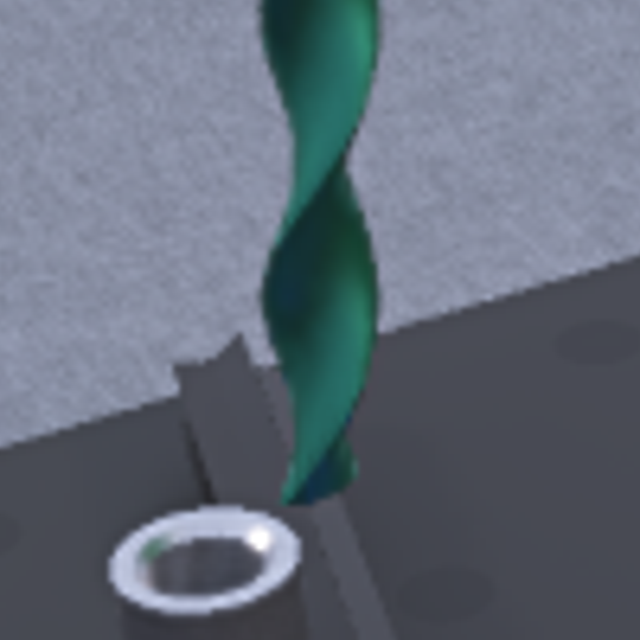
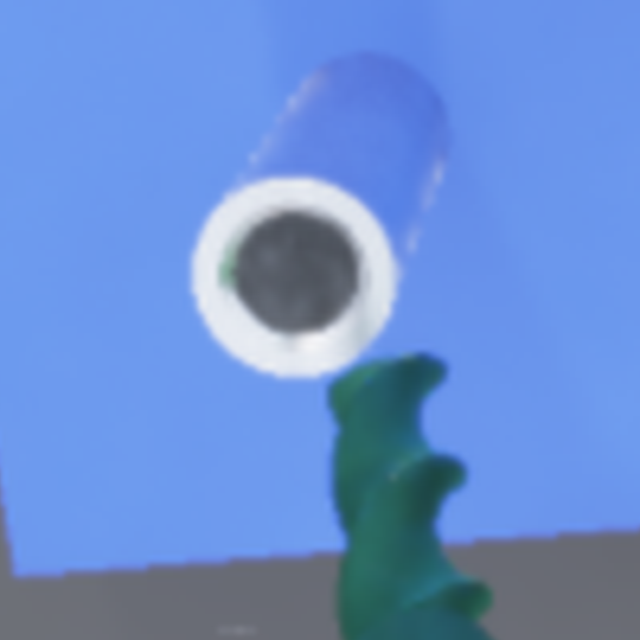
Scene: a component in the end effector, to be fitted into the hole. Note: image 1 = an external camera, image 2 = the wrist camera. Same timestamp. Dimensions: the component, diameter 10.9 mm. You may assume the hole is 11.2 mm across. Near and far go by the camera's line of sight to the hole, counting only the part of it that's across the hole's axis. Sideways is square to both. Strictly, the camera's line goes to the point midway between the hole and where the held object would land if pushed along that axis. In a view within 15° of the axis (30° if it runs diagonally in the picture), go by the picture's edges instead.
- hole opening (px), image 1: (204, 558)
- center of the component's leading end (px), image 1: (319, 484)
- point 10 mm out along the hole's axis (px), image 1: (192, 469)
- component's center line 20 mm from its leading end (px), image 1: (319, 289)
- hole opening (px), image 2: (293, 278)
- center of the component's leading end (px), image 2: (387, 383)
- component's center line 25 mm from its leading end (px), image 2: (398, 475)
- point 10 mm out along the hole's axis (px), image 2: (278, 308)
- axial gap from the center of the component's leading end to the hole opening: 6.7 mm
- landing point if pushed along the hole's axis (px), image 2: (394, 361)
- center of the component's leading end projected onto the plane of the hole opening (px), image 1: (327, 543)
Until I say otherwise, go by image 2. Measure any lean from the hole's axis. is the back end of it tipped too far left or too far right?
right
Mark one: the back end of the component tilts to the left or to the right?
right
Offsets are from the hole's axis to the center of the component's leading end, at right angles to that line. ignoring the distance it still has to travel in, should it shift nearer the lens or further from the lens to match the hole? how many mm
nearer the lens, 3.3 mm
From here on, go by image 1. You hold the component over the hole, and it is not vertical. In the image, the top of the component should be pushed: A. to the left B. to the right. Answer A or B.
A
